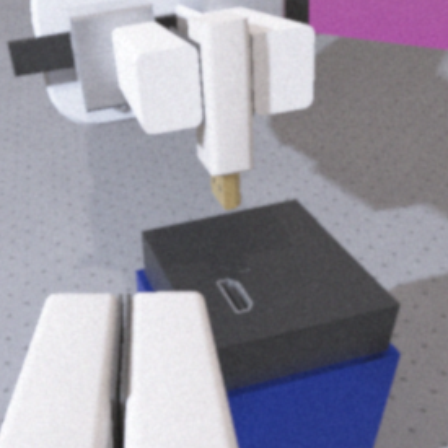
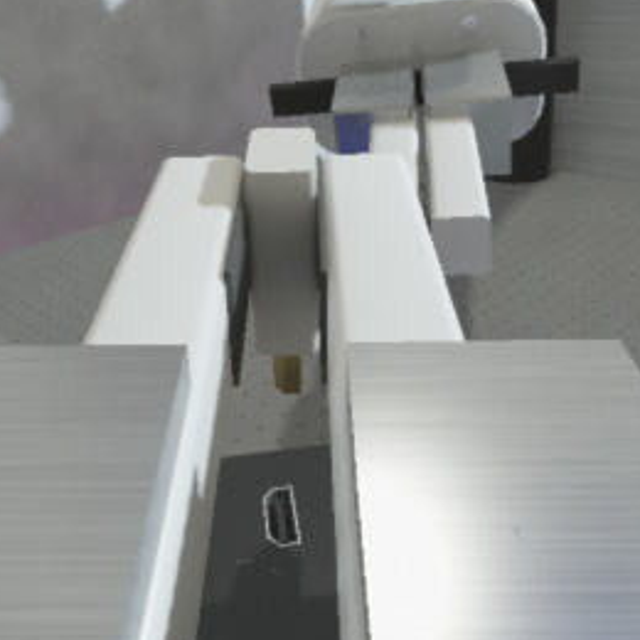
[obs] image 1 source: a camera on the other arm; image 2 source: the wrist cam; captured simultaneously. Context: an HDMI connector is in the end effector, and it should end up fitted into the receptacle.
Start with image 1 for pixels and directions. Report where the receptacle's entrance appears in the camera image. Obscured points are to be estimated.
x=235, y=294
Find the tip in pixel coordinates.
x=227, y=199
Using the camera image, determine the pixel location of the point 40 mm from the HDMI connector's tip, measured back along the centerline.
x=216, y=17
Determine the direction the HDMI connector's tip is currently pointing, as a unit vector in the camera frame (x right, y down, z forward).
[0.13, 0.83, 0.55]
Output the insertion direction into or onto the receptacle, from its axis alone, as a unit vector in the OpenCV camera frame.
[0.07, 0.74, 0.67]
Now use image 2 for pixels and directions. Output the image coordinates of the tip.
x=288, y=367
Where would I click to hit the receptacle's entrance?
x=280, y=515
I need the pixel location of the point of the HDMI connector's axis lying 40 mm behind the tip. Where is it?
x=281, y=148
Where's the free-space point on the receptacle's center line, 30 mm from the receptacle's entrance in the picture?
x=268, y=371
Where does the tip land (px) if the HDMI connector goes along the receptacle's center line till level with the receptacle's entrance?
x=299, y=512
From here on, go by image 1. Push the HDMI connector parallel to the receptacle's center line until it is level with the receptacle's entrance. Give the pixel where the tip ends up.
x=224, y=297
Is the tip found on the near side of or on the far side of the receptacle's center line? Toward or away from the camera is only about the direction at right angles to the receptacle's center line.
Near side
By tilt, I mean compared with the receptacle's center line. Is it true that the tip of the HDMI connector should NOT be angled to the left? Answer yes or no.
no
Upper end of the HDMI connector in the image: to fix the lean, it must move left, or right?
right
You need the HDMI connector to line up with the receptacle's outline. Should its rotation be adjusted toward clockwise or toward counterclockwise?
It should be adjusted toward counterclockwise.
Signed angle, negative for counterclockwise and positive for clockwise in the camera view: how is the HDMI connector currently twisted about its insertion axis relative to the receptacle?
8°
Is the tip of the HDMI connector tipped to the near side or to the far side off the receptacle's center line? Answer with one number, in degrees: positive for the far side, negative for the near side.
-8
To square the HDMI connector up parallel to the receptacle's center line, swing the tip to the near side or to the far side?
Far side
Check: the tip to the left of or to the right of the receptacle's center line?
Left
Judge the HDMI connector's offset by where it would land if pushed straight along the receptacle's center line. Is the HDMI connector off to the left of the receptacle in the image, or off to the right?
It's off to the left.
